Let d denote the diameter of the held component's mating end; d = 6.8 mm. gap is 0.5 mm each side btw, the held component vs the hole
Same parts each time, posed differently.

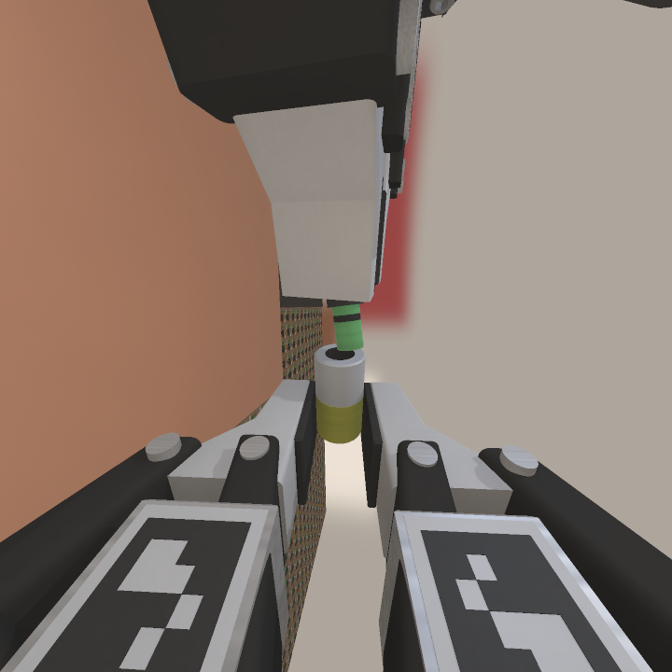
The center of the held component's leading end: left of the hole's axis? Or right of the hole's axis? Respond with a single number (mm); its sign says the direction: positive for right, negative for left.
+2.6
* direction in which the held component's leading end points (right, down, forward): [0.12, 0.99, 0.12]

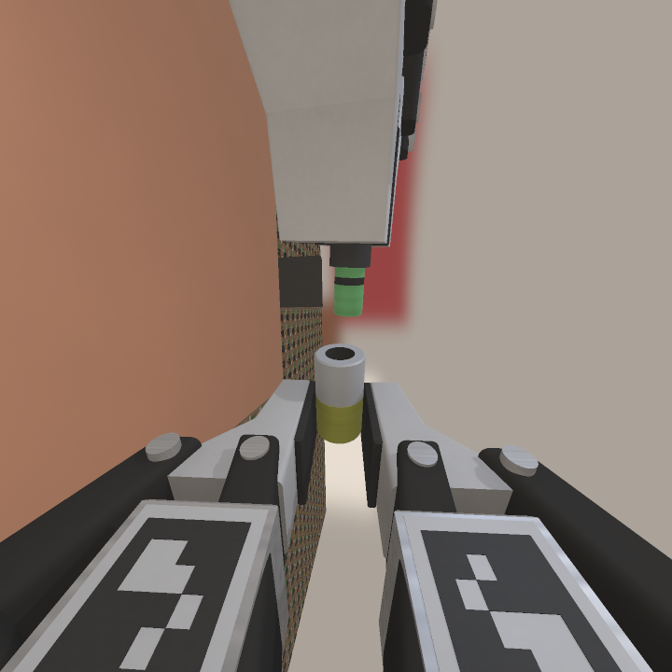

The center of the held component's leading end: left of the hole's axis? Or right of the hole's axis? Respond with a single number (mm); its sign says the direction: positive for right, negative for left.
+1.8
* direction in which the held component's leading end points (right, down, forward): [-0.02, 0.94, 0.34]

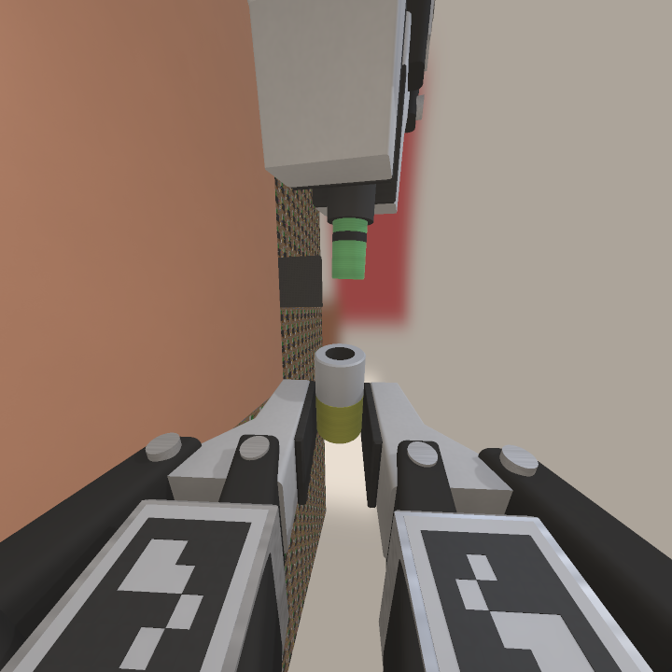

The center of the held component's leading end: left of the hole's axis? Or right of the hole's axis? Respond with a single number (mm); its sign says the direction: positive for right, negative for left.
+1.5
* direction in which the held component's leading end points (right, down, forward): [-0.03, 0.97, 0.25]

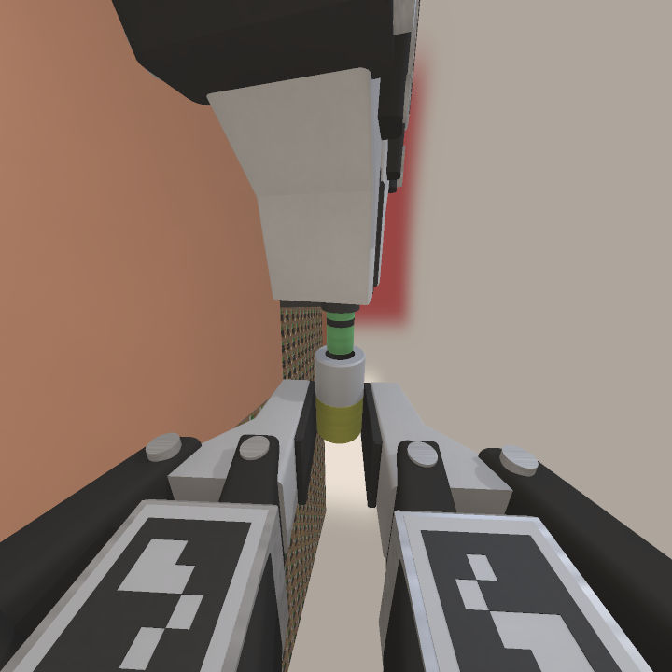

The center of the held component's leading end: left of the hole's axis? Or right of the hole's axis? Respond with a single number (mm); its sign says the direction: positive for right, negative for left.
0.0
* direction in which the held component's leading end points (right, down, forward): [0.00, 0.93, 0.37]

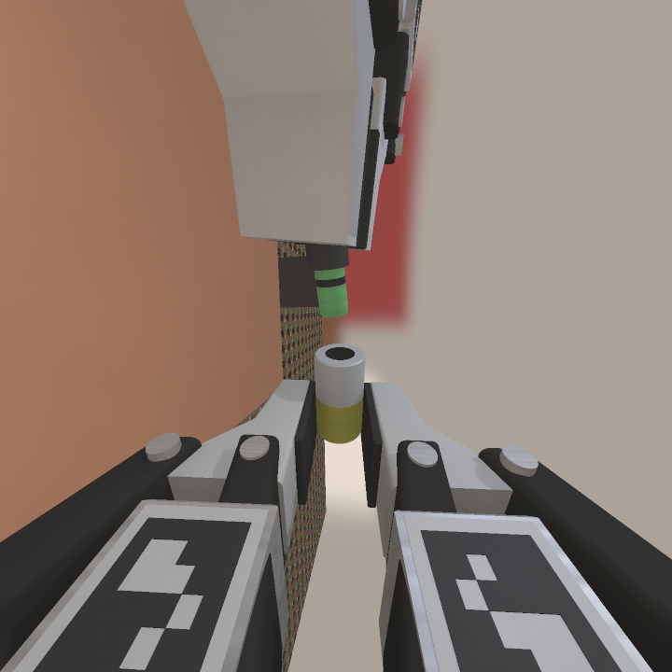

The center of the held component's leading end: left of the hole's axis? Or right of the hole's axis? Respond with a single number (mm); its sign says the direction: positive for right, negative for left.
-1.5
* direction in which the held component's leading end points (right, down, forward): [0.11, 0.91, 0.41]
